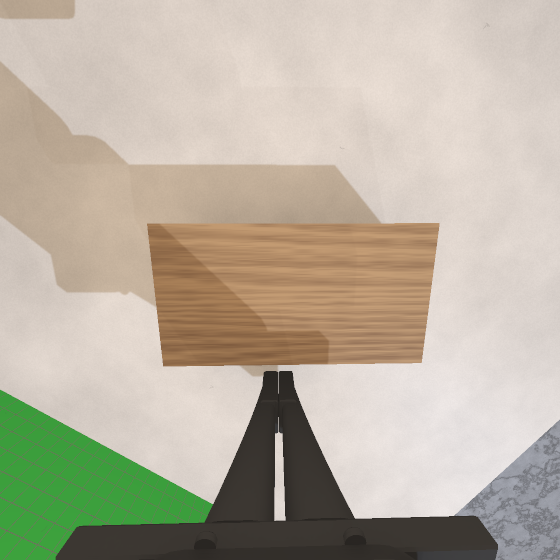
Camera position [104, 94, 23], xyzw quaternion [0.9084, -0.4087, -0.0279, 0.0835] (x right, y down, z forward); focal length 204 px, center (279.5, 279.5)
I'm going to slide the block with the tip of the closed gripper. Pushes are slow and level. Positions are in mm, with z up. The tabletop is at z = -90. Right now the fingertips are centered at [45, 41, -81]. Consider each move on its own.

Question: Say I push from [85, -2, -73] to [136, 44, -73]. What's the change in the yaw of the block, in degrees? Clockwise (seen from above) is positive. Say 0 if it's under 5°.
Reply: -36

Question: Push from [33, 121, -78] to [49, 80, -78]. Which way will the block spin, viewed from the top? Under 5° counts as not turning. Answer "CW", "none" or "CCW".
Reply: CCW

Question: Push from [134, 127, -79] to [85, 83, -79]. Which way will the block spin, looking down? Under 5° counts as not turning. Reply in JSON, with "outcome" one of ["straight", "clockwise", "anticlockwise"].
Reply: {"outcome": "anticlockwise"}
